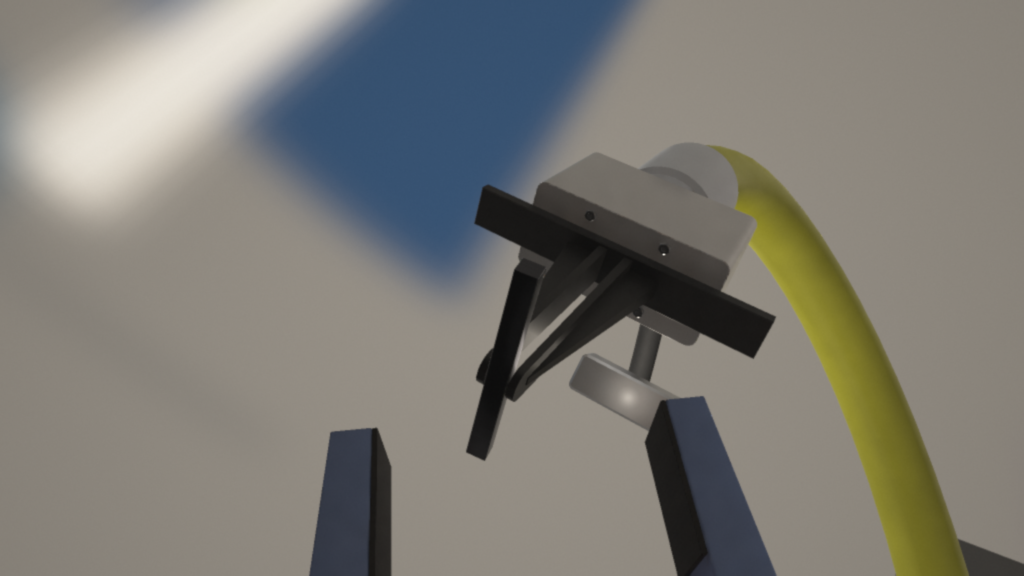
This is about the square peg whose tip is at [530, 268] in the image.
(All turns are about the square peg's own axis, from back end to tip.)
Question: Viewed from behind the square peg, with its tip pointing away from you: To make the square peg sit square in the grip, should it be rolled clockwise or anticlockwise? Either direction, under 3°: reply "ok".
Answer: Anticlockwise
